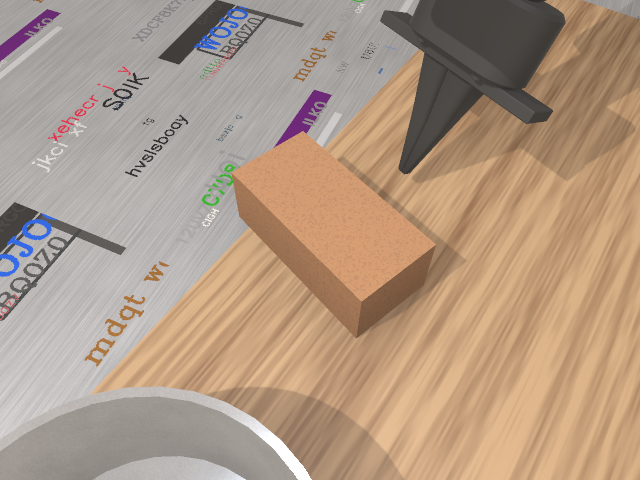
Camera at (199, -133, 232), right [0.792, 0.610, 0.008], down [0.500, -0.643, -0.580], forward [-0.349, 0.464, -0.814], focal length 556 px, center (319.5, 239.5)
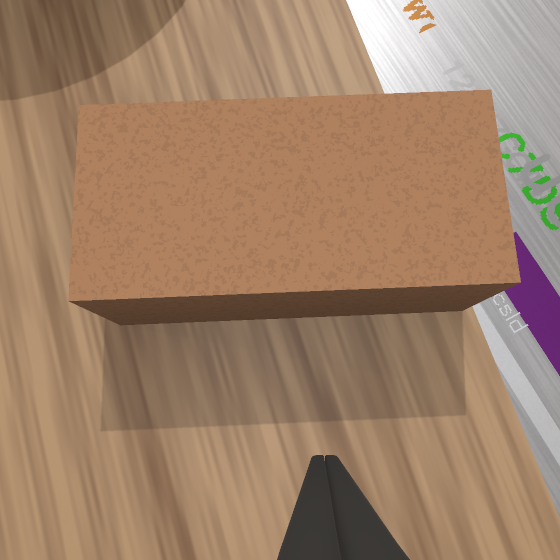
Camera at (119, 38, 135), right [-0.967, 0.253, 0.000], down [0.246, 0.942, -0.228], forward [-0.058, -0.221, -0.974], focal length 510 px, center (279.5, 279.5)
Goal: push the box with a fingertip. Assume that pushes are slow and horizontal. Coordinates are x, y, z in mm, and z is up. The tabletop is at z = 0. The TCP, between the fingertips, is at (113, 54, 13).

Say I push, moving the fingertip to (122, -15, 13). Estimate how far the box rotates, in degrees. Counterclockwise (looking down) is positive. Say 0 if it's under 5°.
-33

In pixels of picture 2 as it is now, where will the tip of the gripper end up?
(216, 197)

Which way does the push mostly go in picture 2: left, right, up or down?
up
